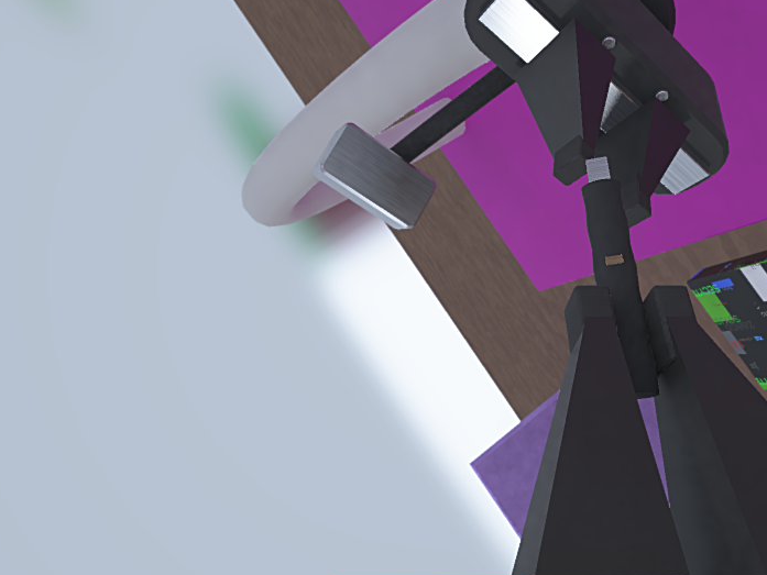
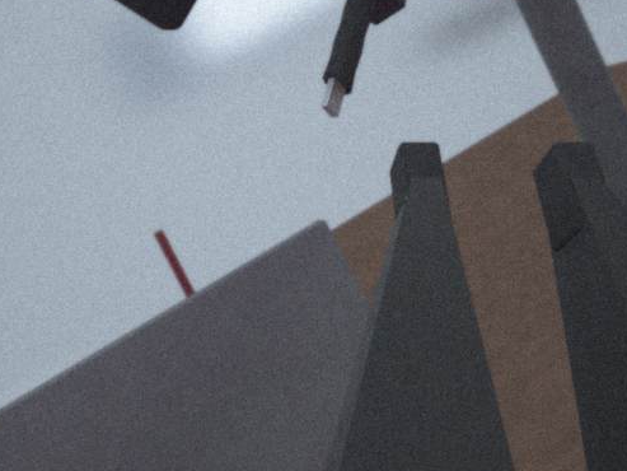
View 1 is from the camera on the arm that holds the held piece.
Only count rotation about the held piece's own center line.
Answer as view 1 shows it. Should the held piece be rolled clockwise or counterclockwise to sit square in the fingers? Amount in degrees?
17° clockwise

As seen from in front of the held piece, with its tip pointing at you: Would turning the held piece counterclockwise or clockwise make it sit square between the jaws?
counterclockwise

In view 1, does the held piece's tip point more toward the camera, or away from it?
away

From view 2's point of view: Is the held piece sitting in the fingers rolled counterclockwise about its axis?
no

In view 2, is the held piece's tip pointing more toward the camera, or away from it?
toward
